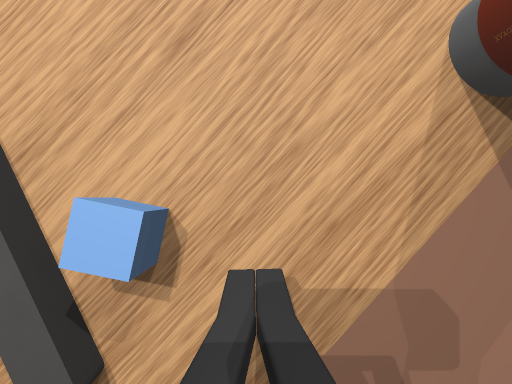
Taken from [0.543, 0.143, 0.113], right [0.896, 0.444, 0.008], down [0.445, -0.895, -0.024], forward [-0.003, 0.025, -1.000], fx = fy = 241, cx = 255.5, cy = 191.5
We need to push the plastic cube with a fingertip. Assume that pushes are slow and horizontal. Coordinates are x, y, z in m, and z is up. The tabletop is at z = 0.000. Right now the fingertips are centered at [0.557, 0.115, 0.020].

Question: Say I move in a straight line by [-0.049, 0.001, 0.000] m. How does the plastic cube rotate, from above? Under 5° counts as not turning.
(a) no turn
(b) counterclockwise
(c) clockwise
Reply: b

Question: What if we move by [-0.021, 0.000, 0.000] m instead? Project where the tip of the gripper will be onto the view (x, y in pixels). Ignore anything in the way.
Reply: [206, 255]

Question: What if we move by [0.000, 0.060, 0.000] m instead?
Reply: [324, 140]
